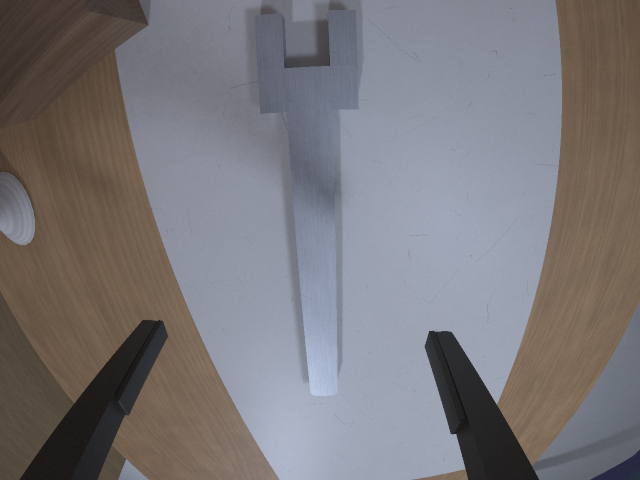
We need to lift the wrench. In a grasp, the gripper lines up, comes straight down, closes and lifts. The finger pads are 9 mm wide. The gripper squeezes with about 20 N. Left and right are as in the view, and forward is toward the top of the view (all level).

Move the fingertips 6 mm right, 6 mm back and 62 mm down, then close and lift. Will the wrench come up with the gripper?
No.
